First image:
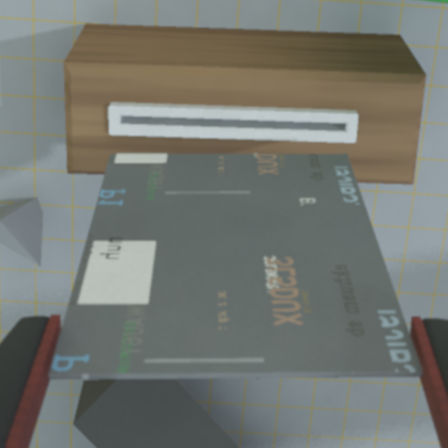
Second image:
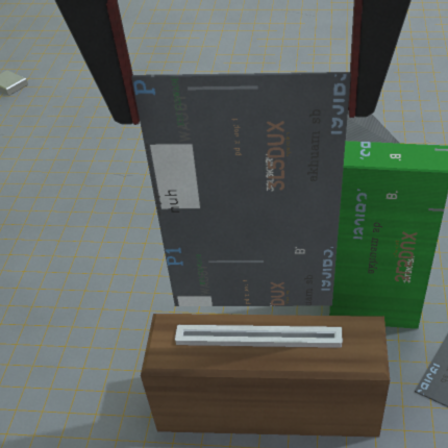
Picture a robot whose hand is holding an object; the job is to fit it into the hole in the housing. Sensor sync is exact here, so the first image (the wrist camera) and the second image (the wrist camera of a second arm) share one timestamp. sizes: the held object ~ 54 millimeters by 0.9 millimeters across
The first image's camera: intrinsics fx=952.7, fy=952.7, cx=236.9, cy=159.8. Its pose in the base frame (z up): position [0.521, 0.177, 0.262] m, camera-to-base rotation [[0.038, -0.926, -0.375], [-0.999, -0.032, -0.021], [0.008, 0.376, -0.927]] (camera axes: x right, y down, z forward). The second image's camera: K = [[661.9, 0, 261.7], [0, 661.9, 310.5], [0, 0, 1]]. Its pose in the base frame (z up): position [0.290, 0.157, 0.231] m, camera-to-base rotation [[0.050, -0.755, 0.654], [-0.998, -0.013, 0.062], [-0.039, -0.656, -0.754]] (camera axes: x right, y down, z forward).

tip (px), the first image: (229, 155)
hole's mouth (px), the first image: (233, 124)
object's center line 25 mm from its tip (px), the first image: (230, 200)
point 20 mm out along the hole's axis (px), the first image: (233, 154)
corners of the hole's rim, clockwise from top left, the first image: (120, 116), (345, 123), (345, 132), (120, 124)
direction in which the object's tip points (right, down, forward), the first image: [-0.02, -0.38, 0.93]
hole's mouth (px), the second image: (258, 333)
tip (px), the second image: (253, 305)
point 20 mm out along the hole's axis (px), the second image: (255, 296)
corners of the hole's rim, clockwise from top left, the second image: (184, 330), (333, 332), (334, 337), (183, 334)
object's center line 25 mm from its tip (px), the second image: (250, 253)
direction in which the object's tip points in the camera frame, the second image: [0.03, 0.66, 0.75]
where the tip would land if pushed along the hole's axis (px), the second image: (255, 336)
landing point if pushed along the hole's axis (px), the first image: (229, 129)

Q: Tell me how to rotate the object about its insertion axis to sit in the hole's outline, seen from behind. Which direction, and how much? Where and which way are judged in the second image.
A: Clockwise, 2 degrees

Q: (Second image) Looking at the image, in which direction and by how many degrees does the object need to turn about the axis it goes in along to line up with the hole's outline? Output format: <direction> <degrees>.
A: clockwise 2

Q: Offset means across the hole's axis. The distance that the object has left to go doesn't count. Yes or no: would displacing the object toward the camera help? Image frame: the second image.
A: No

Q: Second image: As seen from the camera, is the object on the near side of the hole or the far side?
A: near

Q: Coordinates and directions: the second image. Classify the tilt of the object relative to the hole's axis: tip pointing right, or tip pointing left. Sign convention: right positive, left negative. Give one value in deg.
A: -1

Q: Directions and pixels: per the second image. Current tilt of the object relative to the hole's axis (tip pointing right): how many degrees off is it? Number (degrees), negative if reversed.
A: -1

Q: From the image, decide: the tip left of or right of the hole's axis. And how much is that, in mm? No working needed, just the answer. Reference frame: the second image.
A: 1.1 mm left

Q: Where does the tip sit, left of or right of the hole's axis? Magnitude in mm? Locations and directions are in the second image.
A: 1.1 mm left
